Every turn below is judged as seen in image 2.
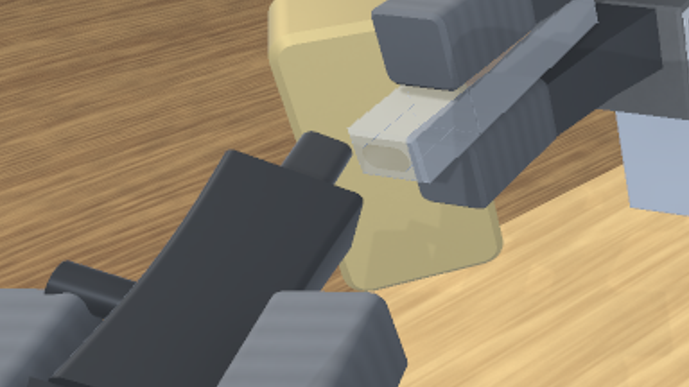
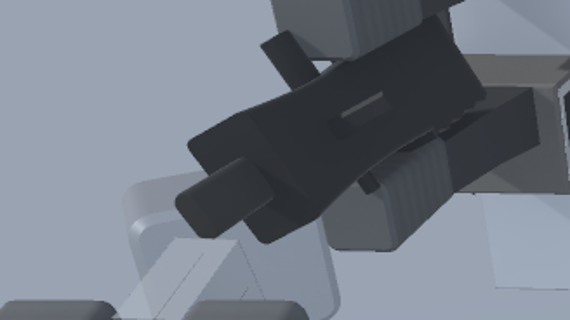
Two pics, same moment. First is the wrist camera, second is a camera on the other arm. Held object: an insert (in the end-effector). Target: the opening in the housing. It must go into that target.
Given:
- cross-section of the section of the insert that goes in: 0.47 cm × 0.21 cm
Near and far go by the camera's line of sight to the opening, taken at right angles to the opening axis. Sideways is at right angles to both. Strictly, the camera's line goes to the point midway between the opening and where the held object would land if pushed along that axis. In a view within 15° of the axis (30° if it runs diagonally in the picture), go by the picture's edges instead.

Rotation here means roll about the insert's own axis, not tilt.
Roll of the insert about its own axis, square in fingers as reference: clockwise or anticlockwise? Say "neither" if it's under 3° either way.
anticlockwise
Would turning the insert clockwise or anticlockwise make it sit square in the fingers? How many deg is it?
clockwise, 26°
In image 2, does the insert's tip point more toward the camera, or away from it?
toward
